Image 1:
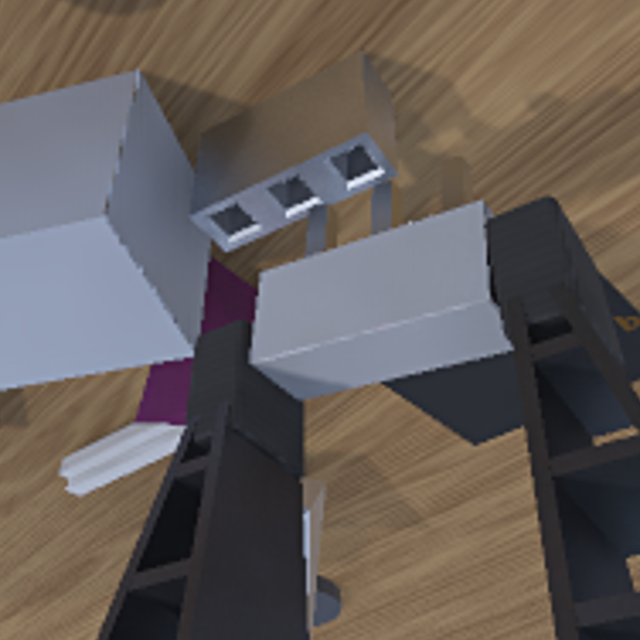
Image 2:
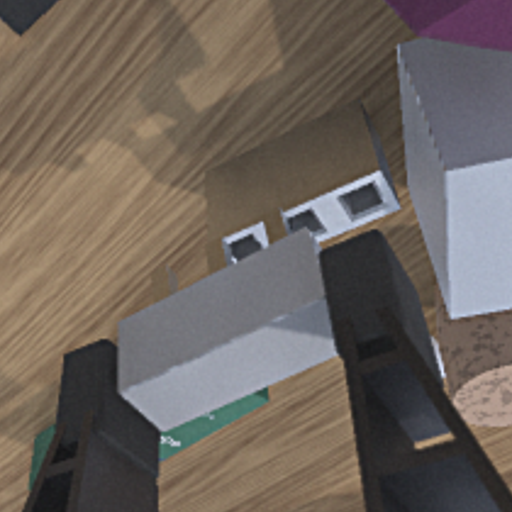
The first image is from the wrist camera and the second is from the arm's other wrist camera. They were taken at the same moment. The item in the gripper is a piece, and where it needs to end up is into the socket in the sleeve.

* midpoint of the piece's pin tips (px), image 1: [387, 189]
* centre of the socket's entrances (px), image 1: [291, 196]
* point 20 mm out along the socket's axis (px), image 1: [288, 290]
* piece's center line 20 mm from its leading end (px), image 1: [385, 292]
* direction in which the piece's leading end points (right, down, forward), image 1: [0.07, -0.79, 0.61]
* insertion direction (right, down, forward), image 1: [0.00, -0.73, 0.68]
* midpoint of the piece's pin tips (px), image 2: [217, 246]
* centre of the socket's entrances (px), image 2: [301, 227]
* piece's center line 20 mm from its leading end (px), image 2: [230, 322]
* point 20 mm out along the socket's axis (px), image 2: [315, 310]
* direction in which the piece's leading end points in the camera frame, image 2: [-0.06, -0.66, 0.75]
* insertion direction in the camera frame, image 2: [0.00, -0.73, 0.68]
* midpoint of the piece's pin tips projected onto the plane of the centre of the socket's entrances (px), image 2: [217, 239]
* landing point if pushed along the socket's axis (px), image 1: [387, 182]
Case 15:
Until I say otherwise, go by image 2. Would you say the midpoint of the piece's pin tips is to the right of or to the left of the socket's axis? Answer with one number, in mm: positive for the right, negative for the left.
-15.8
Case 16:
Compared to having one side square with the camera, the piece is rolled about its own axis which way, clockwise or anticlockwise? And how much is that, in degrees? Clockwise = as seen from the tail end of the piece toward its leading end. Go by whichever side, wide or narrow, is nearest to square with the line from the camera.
23° anticlockwise
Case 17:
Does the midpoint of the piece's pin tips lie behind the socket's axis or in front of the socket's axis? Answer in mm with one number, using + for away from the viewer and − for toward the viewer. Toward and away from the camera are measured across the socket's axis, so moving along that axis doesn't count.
0.6
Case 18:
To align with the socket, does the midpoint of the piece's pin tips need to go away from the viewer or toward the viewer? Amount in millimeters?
0.6 mm toward
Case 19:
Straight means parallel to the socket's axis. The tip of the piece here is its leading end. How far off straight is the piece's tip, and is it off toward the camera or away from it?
5°, away from the camera
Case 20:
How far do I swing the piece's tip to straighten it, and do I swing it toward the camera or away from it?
5°, toward the camera
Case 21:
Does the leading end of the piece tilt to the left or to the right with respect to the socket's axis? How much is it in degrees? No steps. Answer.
5° left
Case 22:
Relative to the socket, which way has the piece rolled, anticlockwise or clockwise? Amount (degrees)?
0°
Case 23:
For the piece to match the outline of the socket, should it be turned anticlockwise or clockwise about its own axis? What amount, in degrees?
0°
